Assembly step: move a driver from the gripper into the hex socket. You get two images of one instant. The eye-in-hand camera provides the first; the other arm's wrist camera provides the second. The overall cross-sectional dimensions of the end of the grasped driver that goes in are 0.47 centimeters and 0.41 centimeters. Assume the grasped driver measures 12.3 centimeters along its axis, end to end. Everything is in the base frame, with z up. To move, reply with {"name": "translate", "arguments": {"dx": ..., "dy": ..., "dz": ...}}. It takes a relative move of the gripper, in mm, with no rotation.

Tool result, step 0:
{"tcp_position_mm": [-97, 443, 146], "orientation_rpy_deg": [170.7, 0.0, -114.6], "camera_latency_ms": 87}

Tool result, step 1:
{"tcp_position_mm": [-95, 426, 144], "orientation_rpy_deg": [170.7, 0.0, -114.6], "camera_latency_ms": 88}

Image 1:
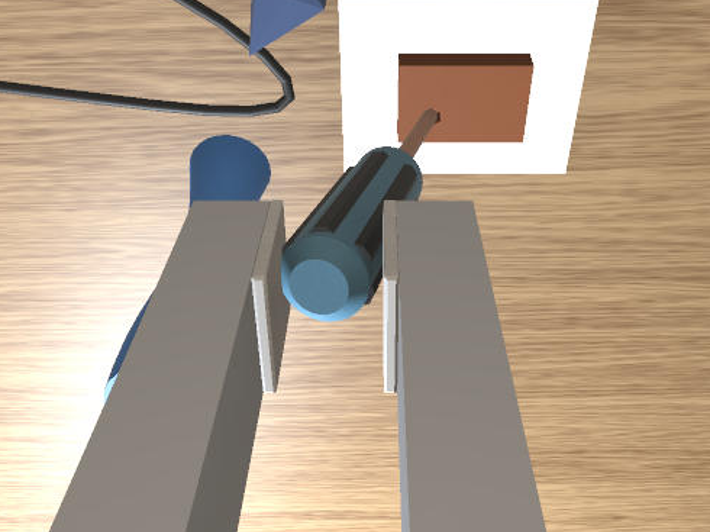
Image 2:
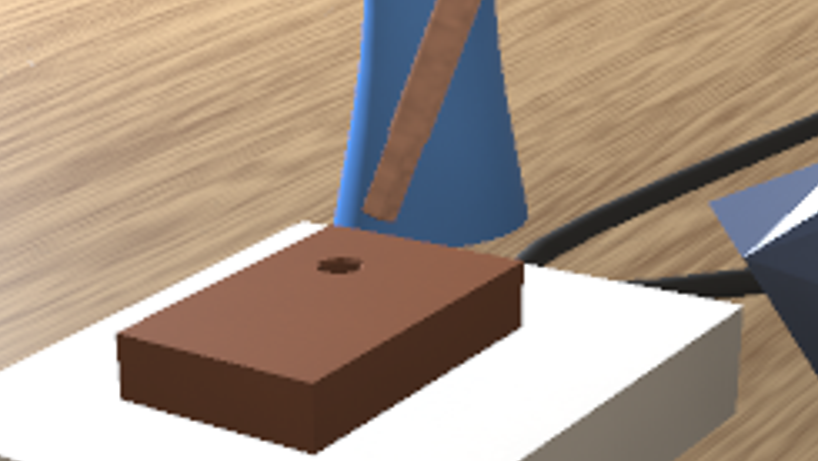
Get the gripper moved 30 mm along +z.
{"name": "translate", "arguments": {"dx": 0, "dy": 0, "dz": 30}}

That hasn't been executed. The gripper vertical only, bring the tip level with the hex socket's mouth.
{"name": "translate", "arguments": {"dx": 0, "dy": 0, "dz": -7}}
